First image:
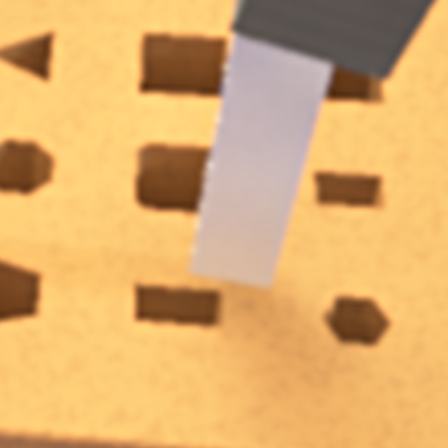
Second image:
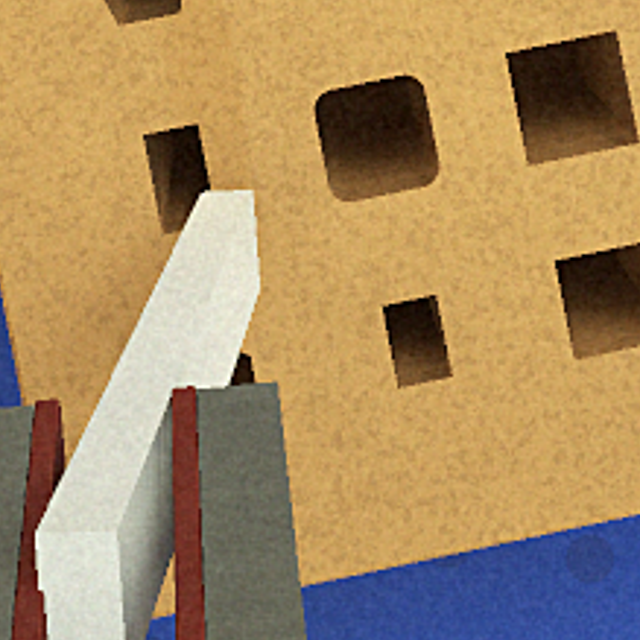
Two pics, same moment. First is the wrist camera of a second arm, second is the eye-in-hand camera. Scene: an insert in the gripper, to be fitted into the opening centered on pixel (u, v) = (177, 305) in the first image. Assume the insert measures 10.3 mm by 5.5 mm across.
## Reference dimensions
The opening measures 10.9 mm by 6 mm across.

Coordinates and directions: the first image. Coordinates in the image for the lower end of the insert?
(232, 262)
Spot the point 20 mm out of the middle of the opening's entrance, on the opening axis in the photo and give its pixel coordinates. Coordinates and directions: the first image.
(192, 204)
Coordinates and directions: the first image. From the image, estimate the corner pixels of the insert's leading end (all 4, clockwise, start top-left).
(194, 237), (276, 252), (270, 288), (187, 273)
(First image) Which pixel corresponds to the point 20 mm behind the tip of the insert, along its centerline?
(252, 173)
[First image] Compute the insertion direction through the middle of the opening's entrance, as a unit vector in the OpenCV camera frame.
[0.06, 0.64, 0.76]
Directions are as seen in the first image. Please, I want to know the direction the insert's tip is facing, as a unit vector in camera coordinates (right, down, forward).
[0.08, 0.55, 0.83]
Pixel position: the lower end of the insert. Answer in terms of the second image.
(230, 240)
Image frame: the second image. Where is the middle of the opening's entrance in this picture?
(180, 179)
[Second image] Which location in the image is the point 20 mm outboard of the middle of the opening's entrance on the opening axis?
(174, 228)
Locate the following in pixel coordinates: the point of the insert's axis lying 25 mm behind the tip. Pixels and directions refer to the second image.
(198, 320)
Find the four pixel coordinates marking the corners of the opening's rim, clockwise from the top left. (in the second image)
(143, 134), (198, 123), (217, 223), (162, 235)
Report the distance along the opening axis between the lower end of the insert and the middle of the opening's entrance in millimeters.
4.3 mm
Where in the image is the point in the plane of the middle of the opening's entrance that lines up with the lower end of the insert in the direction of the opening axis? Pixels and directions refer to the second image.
(231, 229)
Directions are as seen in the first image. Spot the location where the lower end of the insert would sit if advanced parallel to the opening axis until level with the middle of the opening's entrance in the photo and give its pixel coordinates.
(228, 283)
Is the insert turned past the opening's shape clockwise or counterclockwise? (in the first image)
clockwise
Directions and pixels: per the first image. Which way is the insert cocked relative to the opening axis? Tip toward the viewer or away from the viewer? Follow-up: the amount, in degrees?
7 deg away
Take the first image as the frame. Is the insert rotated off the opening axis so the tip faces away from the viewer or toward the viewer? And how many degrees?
7 deg away
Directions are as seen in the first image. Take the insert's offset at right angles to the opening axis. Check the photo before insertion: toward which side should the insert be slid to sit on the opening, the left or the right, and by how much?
The left, 5.8 mm
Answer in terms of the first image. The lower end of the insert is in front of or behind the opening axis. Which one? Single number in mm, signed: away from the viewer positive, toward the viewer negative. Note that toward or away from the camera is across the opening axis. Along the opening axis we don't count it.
+5.0
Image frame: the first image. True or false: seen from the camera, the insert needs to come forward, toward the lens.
True
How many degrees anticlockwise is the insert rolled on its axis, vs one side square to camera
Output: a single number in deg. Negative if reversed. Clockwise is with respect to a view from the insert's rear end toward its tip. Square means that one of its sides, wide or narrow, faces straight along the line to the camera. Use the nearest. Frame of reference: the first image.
+3
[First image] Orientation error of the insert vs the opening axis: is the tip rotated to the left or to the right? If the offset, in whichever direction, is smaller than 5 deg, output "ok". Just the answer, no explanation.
ok
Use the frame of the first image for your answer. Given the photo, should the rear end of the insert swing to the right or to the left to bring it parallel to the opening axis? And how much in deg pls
1 deg left
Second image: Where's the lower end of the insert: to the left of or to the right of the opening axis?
right
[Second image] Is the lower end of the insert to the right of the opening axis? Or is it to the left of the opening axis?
right
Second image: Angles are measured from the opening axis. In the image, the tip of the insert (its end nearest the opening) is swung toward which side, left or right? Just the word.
right
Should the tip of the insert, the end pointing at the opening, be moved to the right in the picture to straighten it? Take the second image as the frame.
No
